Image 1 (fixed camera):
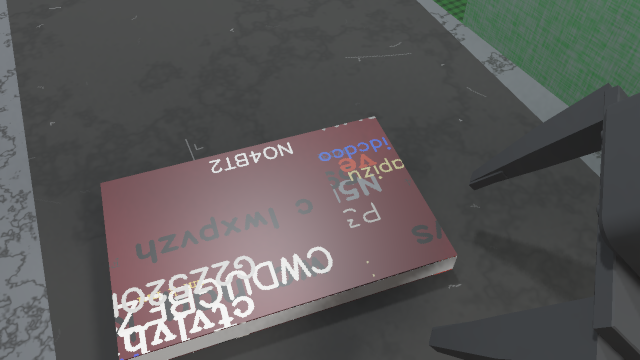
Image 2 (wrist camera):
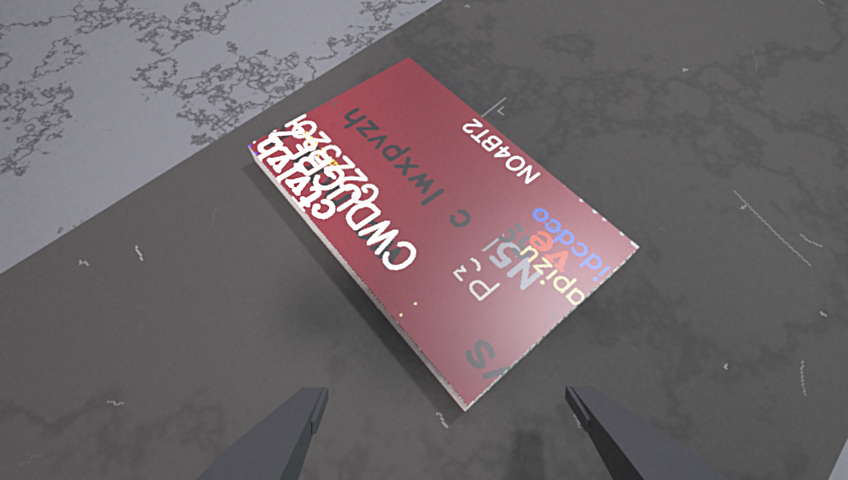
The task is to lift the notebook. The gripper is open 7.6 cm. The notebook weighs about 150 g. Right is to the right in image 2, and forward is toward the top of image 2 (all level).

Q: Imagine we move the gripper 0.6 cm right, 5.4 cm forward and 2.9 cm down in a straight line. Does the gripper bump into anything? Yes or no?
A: Yes
